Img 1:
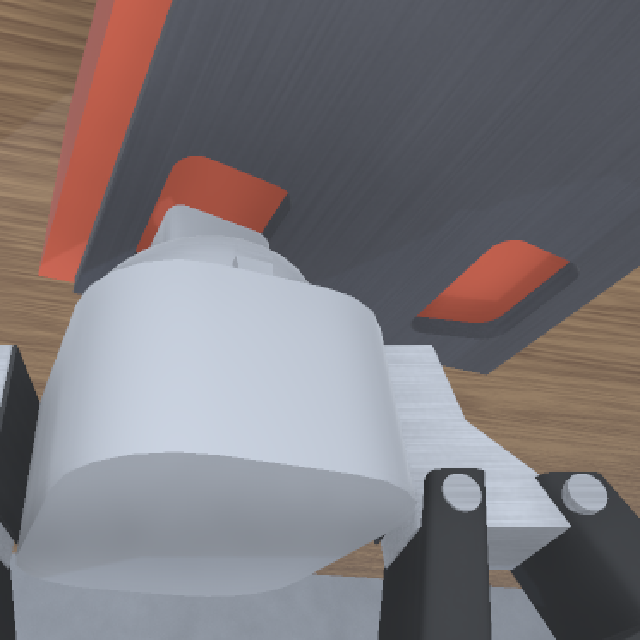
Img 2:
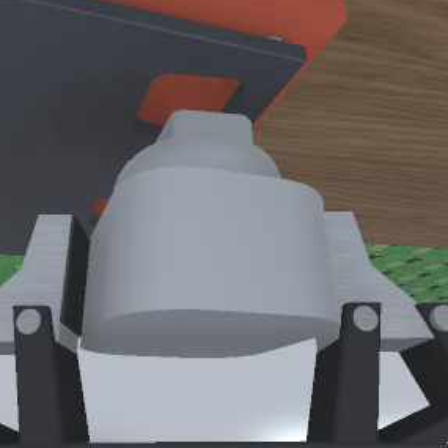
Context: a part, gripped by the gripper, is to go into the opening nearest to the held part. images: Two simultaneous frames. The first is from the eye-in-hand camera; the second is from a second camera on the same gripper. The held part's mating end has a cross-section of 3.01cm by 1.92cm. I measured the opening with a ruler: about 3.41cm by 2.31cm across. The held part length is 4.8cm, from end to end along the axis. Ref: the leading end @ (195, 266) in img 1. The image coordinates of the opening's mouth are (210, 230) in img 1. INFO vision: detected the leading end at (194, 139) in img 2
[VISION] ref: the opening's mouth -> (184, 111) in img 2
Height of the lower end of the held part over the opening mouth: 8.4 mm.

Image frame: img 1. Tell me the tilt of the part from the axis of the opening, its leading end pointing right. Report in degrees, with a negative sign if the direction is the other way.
0

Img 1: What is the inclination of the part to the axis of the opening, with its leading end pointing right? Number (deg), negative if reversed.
0

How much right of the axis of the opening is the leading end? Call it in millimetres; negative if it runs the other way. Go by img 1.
-3

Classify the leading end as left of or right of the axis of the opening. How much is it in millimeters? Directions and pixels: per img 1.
3 mm left

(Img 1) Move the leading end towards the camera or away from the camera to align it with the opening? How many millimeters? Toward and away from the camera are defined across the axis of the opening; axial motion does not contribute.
0 mm

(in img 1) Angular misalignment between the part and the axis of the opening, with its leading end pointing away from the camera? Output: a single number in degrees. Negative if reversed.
0
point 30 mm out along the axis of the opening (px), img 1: (212, 373)
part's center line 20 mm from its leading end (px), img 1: (195, 364)
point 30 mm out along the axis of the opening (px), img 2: (184, 220)
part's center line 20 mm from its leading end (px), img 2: (195, 213)
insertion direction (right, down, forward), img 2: [0.00, -0.86, 0.51]
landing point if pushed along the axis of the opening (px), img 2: (194, 111)
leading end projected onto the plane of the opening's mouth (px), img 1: (195, 230)
